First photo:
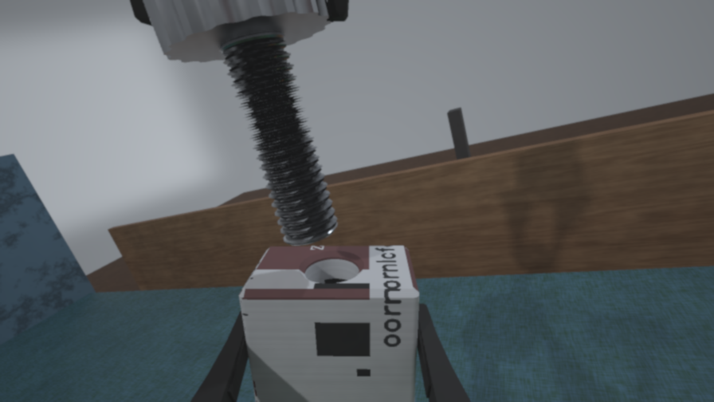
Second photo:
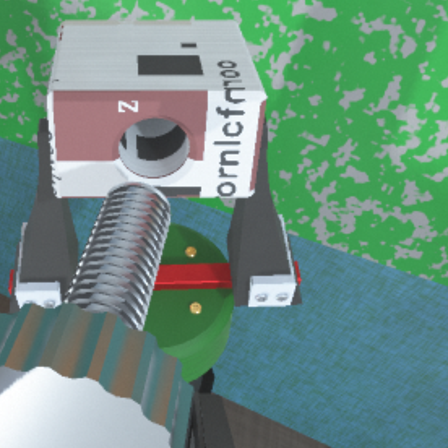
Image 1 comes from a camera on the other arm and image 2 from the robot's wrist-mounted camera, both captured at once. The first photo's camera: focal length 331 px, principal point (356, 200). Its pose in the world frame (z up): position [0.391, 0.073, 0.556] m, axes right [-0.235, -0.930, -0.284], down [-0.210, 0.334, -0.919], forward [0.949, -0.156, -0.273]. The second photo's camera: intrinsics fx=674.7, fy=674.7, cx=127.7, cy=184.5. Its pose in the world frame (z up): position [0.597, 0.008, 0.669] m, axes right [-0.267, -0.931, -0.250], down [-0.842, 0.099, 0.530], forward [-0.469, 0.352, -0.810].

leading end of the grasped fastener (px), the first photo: (311, 232)
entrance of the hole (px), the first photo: (331, 265)
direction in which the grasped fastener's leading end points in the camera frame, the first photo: [0.24, 0.92, 0.30]
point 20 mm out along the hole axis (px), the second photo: (157, 191)
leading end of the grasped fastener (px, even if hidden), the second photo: (137, 208)
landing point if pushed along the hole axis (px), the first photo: (314, 276)
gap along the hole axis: 17.3 mm
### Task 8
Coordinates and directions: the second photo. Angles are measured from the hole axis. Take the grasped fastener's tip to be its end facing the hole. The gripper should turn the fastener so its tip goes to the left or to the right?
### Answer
So the tip goes to the left.
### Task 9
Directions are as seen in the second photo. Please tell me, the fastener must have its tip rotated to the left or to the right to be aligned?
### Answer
To the left.
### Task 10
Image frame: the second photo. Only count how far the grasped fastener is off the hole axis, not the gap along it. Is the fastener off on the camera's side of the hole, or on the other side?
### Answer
the other side
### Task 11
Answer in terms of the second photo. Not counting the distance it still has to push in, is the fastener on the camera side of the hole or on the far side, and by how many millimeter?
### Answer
On the far side, 7.3 mm.
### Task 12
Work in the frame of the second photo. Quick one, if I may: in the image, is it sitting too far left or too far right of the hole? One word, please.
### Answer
left
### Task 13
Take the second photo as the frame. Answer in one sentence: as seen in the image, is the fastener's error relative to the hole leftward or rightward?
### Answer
Its error is leftward.
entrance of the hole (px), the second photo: (154, 152)
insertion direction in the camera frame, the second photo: [-0.01, -0.57, 0.82]
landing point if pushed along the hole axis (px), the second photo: (136, 174)
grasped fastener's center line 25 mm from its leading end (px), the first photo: (290, 164)
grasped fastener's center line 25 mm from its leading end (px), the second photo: (118, 267)
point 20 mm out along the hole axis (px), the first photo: (329, 217)
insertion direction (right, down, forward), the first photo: [0.02, 0.95, 0.32]
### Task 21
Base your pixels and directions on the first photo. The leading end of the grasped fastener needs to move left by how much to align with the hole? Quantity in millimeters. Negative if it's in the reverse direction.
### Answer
-6.6
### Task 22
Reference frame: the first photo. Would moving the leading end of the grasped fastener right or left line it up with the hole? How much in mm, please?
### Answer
6.6 mm right
